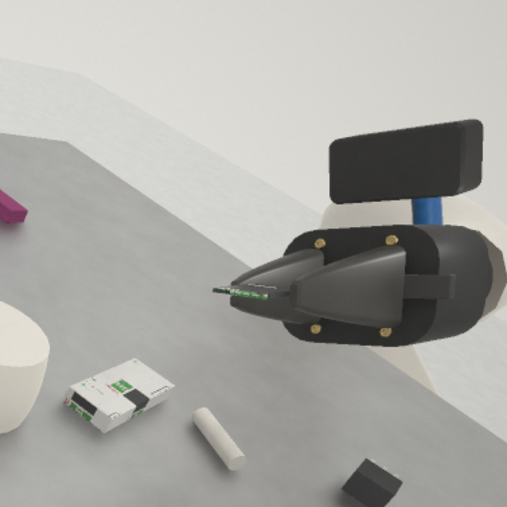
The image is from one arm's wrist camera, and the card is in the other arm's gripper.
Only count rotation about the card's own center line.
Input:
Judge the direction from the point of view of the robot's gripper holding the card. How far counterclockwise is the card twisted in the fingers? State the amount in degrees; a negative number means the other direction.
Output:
7
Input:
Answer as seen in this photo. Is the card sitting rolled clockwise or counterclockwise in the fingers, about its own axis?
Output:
Clockwise
